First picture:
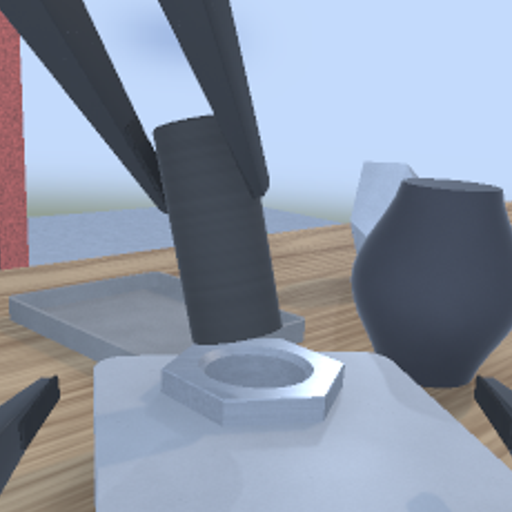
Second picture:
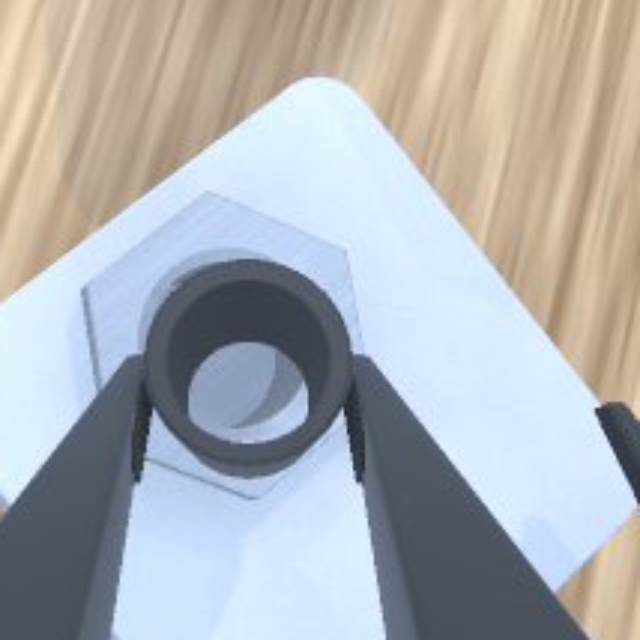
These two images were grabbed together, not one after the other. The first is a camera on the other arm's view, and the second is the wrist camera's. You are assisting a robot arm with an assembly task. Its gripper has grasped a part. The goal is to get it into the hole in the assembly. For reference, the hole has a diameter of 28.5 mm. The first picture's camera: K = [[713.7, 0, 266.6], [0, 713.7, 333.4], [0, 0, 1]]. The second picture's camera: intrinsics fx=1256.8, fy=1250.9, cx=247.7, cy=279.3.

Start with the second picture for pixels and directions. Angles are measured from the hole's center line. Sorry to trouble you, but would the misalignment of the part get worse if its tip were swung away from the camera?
Yes

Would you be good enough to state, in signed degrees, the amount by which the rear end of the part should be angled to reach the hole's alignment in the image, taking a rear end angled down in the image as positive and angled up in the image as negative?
+6°

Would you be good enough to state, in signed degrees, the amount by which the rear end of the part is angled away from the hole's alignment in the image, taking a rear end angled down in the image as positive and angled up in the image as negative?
-6°

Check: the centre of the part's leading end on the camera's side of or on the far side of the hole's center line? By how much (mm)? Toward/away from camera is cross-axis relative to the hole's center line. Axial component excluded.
Camera's side, 4.4 mm

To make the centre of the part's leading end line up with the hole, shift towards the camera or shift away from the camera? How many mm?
Away, 4.4 mm

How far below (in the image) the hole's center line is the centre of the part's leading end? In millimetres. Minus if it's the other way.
+9.8

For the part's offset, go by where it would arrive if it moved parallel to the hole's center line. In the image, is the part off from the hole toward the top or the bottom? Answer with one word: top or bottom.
bottom
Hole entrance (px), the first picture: (256, 365)
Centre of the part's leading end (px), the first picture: (237, 333)
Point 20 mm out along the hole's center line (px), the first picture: (260, 296)
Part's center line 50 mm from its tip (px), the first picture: (202, 139)
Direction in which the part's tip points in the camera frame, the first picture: [0.17, 0.97, 0.18]
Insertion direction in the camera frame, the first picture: [-0.07, 0.95, 0.32]
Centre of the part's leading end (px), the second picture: (248, 401)
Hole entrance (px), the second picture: (233, 342)
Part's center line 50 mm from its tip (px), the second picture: (248, 364)
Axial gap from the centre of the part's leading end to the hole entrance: 12.3 mm
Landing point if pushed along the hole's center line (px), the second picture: (228, 406)
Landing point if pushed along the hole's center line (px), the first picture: (235, 376)

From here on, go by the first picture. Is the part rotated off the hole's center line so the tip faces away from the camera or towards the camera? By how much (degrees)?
Towards, 8 degrees

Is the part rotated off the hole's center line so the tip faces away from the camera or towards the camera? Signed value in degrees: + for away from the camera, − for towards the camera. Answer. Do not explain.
-8
